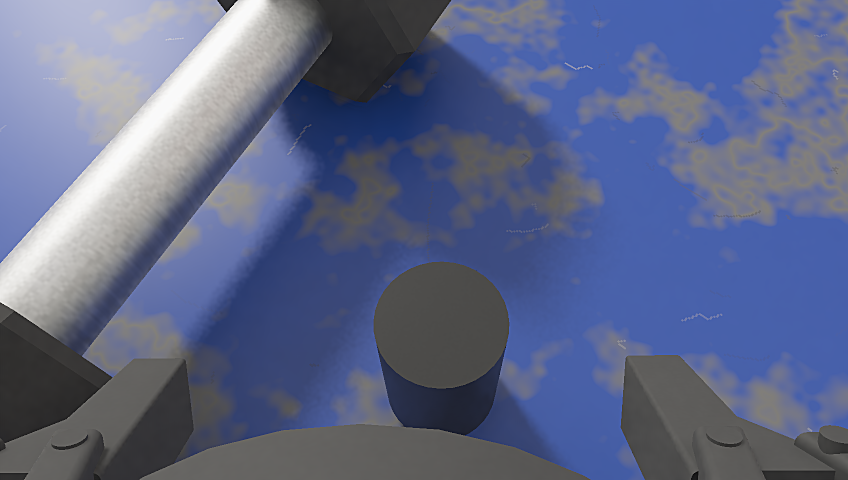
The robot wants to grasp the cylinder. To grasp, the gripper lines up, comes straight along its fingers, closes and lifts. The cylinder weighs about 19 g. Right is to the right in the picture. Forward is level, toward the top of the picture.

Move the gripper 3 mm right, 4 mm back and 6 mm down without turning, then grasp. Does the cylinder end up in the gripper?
No.

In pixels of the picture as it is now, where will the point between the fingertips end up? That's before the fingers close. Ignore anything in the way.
(425, 424)

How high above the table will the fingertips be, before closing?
34 mm

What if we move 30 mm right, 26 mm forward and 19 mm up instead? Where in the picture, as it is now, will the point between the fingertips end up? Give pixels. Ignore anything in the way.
(578, 213)
